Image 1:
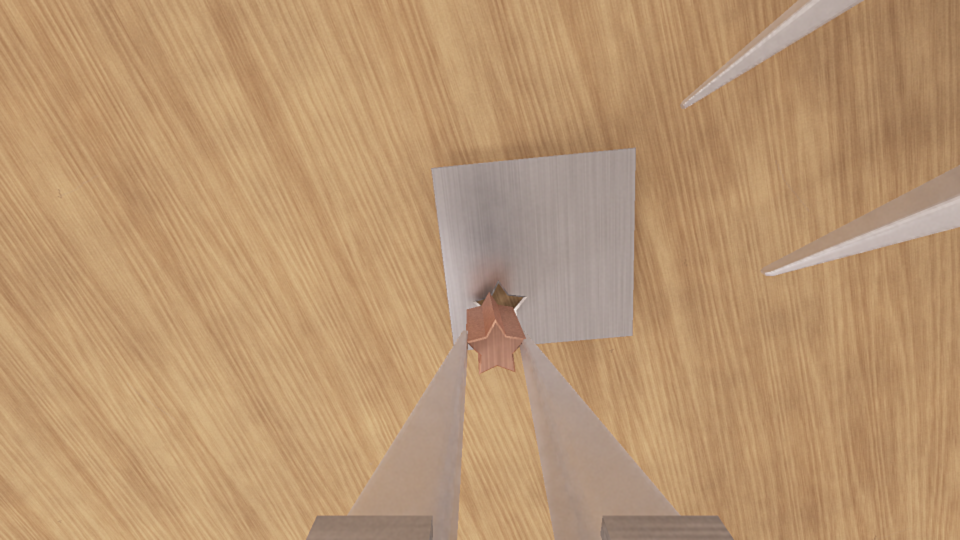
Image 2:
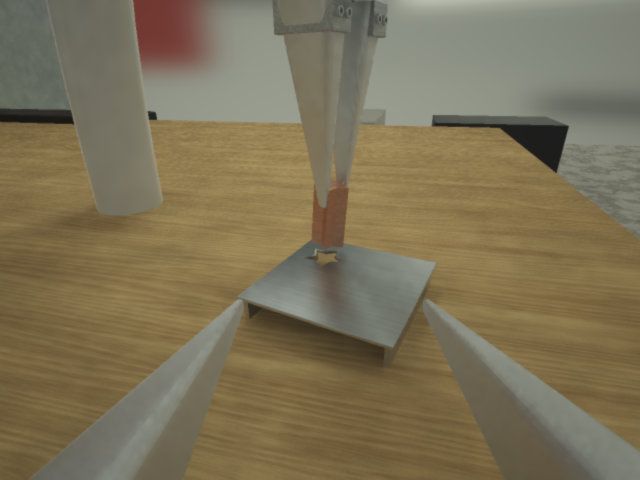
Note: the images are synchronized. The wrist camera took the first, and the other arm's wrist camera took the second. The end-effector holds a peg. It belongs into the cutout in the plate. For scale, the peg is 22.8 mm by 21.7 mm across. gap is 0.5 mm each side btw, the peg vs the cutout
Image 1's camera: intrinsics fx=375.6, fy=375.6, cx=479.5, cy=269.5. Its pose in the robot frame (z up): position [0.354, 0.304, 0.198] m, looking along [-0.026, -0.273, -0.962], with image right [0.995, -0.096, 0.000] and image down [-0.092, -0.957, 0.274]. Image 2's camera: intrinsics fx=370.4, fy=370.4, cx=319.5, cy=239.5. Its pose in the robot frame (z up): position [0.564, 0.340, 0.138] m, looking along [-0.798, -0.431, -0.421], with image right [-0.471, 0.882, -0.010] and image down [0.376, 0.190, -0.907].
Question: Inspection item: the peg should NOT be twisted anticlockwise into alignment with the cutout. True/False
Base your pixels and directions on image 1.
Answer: False
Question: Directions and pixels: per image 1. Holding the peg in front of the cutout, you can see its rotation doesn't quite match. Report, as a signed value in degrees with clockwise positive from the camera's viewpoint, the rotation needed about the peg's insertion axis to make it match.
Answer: -3 degrees
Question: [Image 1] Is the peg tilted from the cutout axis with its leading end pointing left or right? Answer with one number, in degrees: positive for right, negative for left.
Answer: -2
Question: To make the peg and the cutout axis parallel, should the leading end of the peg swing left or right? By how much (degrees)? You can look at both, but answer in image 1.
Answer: Right, 2 degrees
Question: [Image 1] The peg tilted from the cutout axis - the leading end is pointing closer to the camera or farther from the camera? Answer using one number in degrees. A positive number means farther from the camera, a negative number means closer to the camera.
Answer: +5
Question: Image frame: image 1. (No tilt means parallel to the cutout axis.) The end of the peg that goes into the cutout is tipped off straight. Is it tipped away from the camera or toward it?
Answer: away
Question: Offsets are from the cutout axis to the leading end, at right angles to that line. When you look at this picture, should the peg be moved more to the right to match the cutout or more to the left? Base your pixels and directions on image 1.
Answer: right
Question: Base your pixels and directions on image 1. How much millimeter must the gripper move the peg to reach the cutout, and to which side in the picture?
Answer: 5.7 mm to the right
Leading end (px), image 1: (489, 315)
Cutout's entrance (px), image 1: (500, 307)
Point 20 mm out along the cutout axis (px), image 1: (502, 323)
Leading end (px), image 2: (328, 242)
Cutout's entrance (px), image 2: (324, 256)
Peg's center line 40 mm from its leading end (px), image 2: (332, 189)
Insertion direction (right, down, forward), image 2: [0.01, 0.91, 0.42]
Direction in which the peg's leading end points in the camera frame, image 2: [-0.05, 0.87, 0.49]
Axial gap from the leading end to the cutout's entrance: 8.7 mm
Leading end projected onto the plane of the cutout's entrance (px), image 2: (328, 253)
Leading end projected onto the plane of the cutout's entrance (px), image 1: (489, 308)
